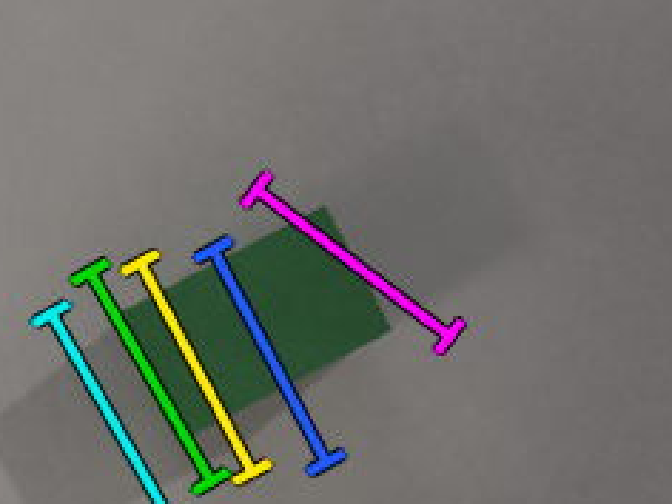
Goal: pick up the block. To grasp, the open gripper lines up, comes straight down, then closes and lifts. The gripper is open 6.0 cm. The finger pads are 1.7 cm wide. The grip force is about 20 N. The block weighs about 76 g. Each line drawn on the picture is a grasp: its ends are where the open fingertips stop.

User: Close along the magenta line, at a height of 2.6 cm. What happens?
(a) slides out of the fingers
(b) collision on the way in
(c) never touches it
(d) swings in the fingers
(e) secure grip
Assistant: a
